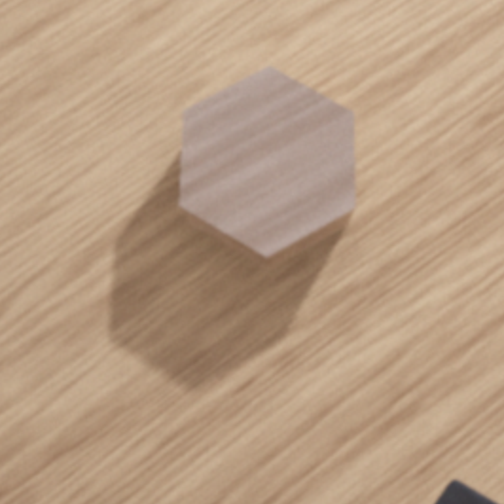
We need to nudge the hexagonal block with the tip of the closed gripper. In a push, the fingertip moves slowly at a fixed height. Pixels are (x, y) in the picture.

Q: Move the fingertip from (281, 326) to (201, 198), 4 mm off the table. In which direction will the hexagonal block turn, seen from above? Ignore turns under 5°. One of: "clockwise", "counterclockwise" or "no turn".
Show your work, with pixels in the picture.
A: In the picture, it goes mostly up.
The center of mass is at (268, 169). Projected to the push's height, it's at (268, 174).
The push's line passes left of the center of mass.
Pushing up, left of the center of mass, turns it clockwise.
Answer: clockwise
